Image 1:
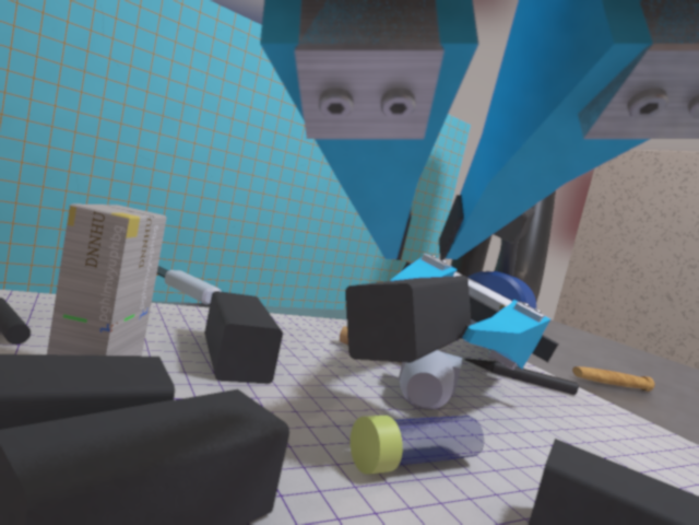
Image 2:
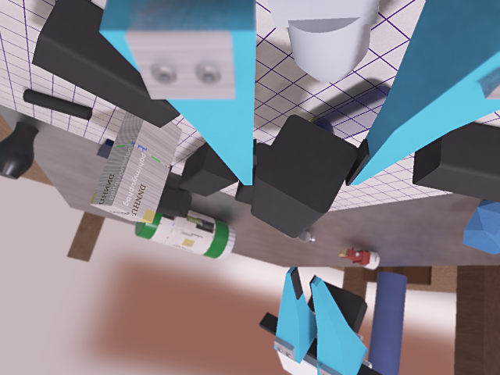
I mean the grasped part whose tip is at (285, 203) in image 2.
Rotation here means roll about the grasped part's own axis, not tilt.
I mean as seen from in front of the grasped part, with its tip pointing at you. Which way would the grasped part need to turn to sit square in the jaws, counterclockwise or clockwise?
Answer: clockwise
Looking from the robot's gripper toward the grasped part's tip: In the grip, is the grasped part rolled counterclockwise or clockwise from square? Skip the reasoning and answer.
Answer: clockwise
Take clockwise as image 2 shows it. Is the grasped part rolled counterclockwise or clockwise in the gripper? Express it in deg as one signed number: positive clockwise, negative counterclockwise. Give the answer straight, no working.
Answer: 30
